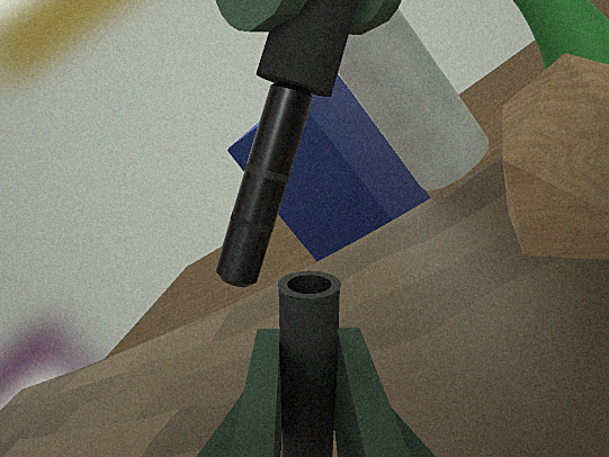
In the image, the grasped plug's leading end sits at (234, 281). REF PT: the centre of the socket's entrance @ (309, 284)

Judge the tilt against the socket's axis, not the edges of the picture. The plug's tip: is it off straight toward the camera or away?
Toward, by 8.8°.
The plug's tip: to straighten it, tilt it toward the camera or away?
Away, by 8.8°.
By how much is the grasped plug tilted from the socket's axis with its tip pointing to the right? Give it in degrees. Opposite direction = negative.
-17.6
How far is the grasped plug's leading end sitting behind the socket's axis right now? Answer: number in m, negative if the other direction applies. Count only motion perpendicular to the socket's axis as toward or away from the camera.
-0.0055
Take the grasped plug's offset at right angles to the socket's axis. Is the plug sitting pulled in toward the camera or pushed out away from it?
Pulled in toward the camera, 5.5 mm.
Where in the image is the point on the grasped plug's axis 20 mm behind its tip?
(273, 152)
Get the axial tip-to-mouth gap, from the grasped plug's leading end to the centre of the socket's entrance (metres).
0.0035 m
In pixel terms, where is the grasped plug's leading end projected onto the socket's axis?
(309, 264)
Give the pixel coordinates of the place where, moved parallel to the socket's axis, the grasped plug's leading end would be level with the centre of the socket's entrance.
(235, 301)
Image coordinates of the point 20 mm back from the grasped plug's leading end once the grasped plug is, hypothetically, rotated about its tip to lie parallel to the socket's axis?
(229, 148)
